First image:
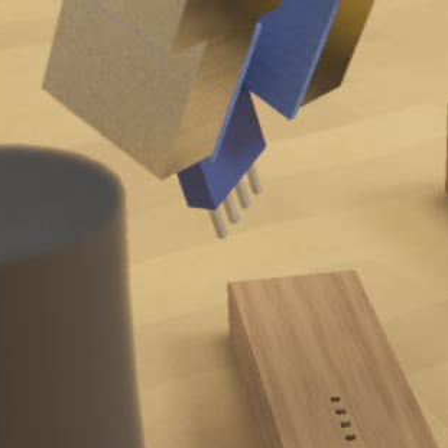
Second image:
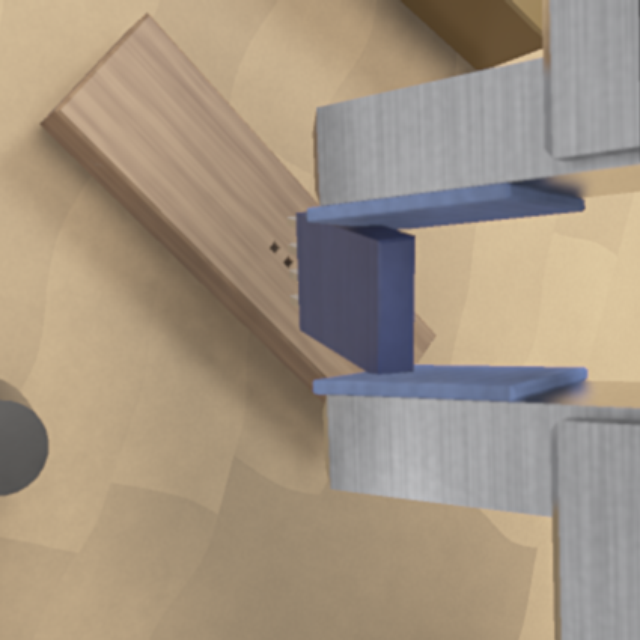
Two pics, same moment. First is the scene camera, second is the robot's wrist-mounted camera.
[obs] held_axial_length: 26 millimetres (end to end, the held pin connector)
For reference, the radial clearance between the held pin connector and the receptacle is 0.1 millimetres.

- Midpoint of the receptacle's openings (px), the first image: [342, 417]
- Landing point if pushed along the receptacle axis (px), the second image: [203, 271]
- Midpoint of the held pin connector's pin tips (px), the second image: [291, 260]
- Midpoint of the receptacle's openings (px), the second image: [295, 269]
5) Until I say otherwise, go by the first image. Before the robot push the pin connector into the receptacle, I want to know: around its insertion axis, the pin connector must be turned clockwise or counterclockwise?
Counterclockwise
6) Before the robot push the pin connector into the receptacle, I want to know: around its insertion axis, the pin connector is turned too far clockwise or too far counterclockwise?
Too far clockwise
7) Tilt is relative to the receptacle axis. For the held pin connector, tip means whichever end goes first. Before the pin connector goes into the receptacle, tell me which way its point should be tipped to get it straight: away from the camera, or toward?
Toward
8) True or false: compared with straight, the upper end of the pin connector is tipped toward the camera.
True
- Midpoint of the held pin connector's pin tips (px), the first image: [240, 213]
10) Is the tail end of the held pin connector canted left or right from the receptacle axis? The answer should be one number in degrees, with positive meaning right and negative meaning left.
-13
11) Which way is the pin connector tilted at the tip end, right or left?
Right
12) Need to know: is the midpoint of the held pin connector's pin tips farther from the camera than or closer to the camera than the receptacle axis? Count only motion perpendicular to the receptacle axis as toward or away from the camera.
Farther
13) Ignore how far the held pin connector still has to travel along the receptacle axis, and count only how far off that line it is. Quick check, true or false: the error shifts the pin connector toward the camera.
False
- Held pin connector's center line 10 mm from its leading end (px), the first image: [221, 155]
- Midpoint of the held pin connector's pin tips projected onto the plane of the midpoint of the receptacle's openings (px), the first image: [247, 383]
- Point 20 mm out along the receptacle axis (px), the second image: [363, 261]
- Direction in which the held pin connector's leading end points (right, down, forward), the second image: [-0.38, -0.30, 0.88]
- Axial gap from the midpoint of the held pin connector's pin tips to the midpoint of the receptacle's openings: 28.2 mm
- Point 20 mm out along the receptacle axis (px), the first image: [342, 297]
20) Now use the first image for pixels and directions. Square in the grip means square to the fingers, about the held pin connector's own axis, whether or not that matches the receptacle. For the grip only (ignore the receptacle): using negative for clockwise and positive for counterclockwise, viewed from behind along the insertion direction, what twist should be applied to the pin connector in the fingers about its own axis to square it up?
-7°
